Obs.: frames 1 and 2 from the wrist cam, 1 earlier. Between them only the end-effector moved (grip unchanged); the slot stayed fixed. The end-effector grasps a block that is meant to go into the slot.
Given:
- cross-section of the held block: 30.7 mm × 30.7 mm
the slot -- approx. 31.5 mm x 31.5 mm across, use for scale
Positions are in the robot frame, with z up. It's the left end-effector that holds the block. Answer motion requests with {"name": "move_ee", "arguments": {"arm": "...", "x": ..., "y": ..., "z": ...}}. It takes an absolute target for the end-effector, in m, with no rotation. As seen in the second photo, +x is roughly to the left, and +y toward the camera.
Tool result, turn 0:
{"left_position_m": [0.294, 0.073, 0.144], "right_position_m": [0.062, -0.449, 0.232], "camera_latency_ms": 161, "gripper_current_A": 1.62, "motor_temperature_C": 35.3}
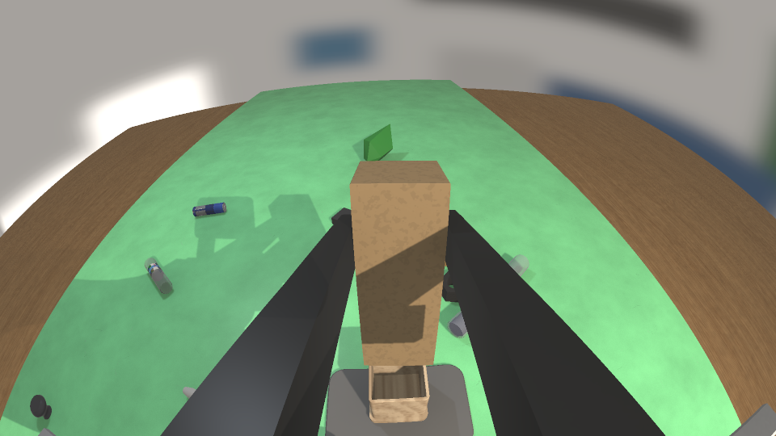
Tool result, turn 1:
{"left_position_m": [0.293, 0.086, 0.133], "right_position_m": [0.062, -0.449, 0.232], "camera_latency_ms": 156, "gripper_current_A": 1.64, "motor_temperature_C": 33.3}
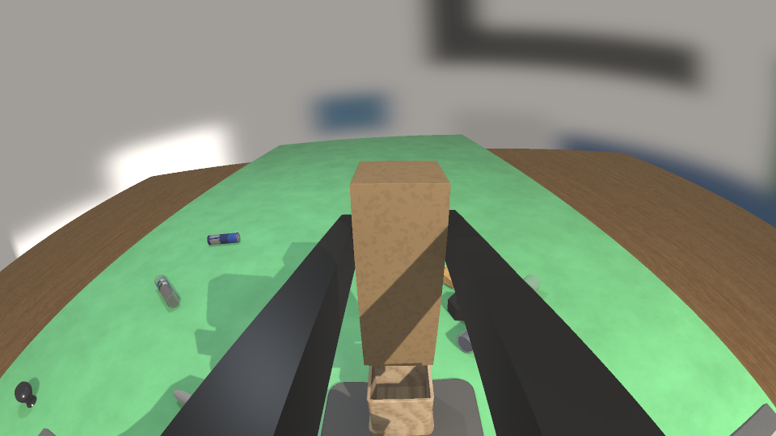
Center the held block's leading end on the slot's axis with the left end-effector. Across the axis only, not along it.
{"name": "move_ee", "arguments": {"arm": "left", "x": 0.293, "y": 0.083, "z": 0.133}}
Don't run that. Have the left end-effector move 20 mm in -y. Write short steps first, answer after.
Now at [0.293, 0.086, 0.133]
Move by [0.000, -0.020, 0.000]
x: 0.293 + 0.000 = 0.293
y: 0.086 - 0.020 = 0.066
z: 0.133 + 0.000 = 0.133
So: {"name": "move_ee", "arguments": {"arm": "left", "x": 0.293, "y": 0.066, "z": 0.133}}
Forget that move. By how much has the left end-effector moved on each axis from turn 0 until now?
[-0.001, 0.013, -0.011]
